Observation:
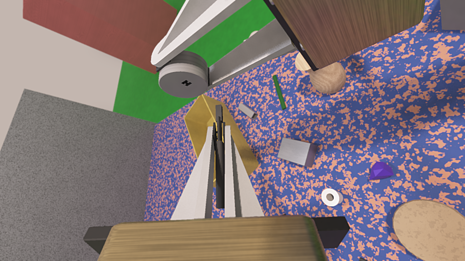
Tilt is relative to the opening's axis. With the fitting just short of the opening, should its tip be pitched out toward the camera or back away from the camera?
Out toward the camera
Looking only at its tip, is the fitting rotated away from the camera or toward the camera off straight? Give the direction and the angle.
Away from the camera, 2°
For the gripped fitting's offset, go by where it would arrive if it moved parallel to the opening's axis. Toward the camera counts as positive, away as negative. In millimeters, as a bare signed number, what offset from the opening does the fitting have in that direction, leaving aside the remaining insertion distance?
-25.8
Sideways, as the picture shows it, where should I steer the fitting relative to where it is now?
Further left
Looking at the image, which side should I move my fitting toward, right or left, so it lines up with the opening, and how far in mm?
Left, 23.3 mm
